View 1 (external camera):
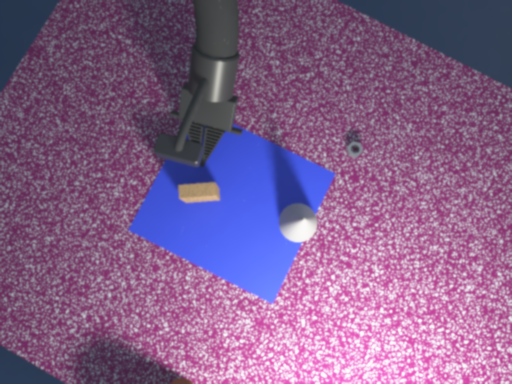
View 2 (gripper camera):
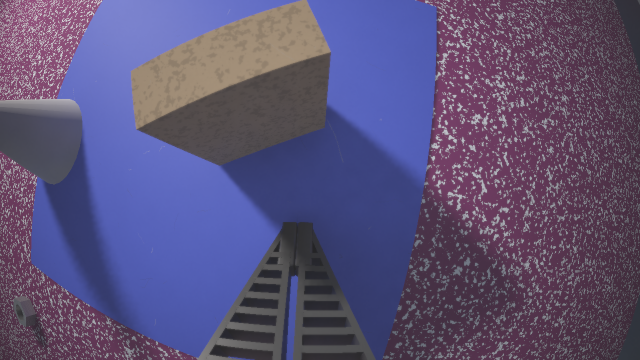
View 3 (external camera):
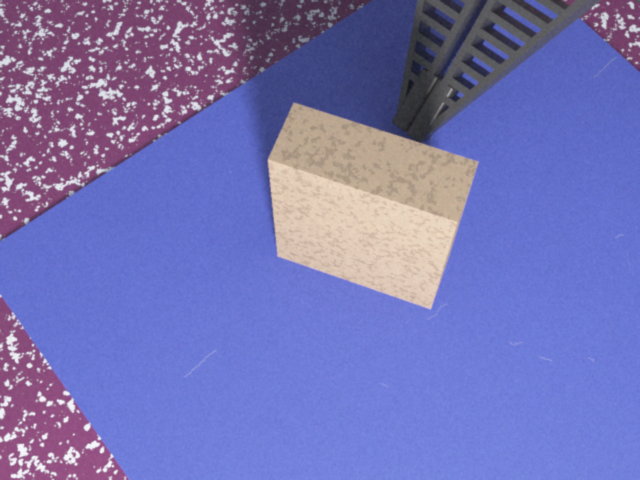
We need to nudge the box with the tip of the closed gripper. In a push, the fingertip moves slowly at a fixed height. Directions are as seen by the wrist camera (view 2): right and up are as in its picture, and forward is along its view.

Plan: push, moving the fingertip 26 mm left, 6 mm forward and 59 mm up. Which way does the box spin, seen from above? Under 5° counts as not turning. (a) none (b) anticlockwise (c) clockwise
c

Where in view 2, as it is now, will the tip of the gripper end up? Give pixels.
[251, 117]

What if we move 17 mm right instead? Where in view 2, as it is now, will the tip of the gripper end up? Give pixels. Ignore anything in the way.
[330, 228]

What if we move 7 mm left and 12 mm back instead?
[280, 232]
